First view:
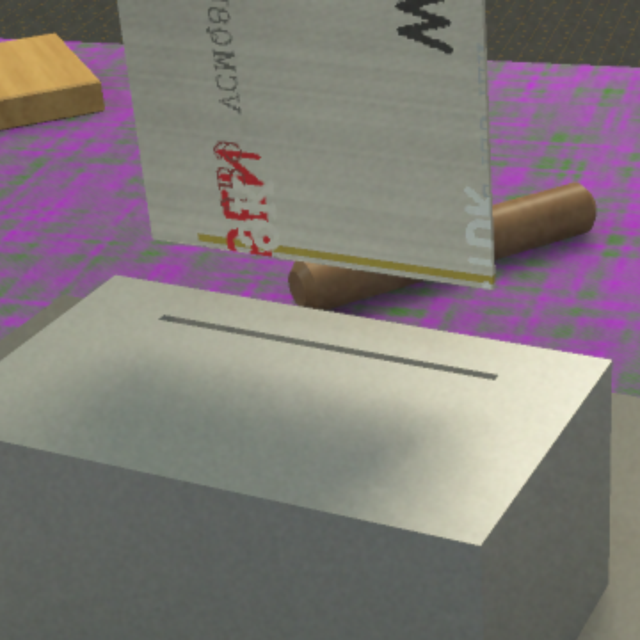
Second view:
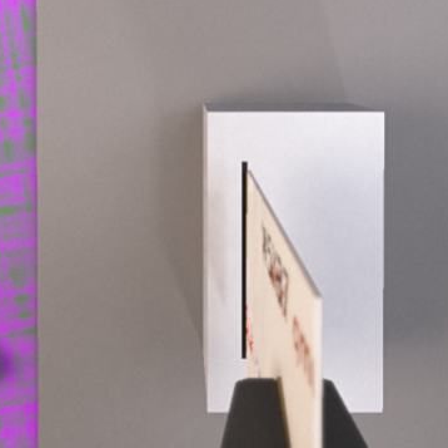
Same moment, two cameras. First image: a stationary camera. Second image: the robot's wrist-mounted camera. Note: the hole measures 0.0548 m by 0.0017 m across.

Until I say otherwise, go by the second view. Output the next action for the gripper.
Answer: It's lined up and straight, so guide it straight in.

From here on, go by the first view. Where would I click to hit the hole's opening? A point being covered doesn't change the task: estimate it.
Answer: [322, 346]

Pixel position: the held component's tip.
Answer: [317, 262]

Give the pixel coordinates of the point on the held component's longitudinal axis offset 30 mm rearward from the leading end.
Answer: [297, 57]

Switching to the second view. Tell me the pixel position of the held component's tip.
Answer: [248, 275]

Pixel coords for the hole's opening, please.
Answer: [244, 260]

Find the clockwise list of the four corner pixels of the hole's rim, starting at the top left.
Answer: [241, 163], [247, 163], [247, 356], [241, 356]

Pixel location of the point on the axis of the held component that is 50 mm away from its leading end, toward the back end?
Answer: [276, 372]

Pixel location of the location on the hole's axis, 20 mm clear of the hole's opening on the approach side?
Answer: [252, 285]

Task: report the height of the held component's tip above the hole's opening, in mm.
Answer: 13.3 mm

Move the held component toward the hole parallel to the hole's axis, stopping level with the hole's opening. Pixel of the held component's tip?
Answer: [243, 259]

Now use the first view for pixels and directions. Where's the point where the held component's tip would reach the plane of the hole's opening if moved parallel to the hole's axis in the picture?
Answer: [324, 345]

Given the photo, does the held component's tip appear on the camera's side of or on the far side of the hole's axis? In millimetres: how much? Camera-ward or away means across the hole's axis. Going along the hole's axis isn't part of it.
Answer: far side, 0.1 mm
